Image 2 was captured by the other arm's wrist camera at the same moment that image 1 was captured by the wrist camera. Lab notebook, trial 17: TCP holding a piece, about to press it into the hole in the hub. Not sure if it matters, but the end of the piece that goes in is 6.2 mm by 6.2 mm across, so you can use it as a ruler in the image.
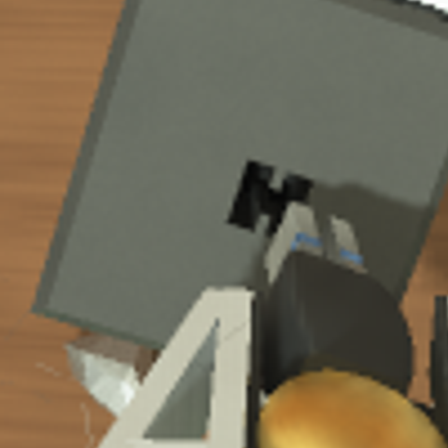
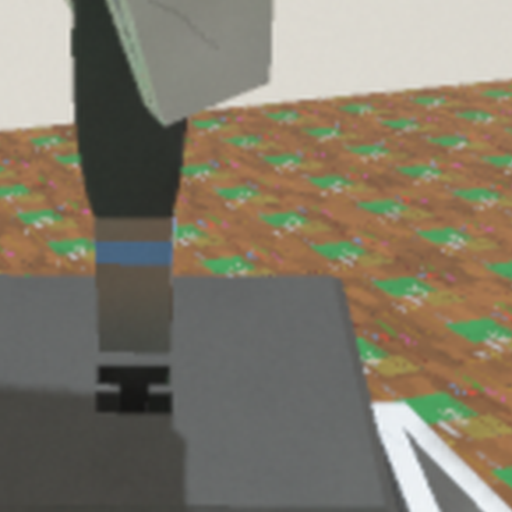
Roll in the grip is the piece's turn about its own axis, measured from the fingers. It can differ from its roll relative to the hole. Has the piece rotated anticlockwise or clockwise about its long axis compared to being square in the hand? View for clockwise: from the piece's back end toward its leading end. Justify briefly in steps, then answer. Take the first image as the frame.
Across its leading end, its midline runs from x=278, y=228 to x=336, y=250
Square in the fingers, that would run from x=275, y=239 to x=339, y=239
So it's rolled about 22° clockwise
Answer: Clockwise
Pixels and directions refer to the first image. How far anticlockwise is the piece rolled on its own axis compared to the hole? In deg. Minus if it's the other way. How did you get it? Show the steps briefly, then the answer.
Across its leading end, its midline runs from x=278, y=228 to x=336, y=250
Matched to the hole, that would run from x=277, y=230 to x=337, y=248
So it's rolled about 4° clockwise
Answer: -4
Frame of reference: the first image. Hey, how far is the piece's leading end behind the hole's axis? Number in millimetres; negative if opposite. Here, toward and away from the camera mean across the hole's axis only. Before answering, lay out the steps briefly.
The first image: leading end at x=307, y=239, hole at x=270, y=202
The second image: leading end at x=136, y=331, hole at x=134, y=388
Let g be the gap along the axis, d the offset away from the first image's camera, and s the offset to the right in the first image
s ≈ 3.0 mm
In the first image it looks 4.2 mm out along the axis: 0.27 g + 0.96 d - 0.03 s = 4.2
In the second image it looks 5.0 mm out along the axis: 0.77 g - 0.34 d - 0.55 s = 5.0
Solving: g = 9.4 mm, d = 1.8 mm
Answer: 1.8
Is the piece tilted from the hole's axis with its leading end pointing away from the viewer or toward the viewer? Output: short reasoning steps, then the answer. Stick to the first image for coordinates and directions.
Leading end at x=307, y=239
30 mm back along its center line: x=336, y=364
If it were straight, that would be at x=332, y=349
The difference has a component of 15.2 px away from the viewer
At about 11.68 px/mm, that's 15.2 / 11.68 = 1.3 mm
Its back end leans asin(1.3 / 30) = 2° that way, so its leading end points toward the viewer
Answer: Toward
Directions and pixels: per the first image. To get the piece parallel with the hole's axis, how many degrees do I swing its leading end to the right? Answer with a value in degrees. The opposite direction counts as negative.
0
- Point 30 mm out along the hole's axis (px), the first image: x=285, y=297
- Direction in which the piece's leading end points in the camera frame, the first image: [-0.05, -0.37, 0.93]
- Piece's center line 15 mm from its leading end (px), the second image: x=134, y=183
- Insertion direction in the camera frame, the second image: [0.01, 0.74, 0.67]
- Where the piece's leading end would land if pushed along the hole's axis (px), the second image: x=133, y=412
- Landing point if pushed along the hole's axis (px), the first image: x=301, y=212
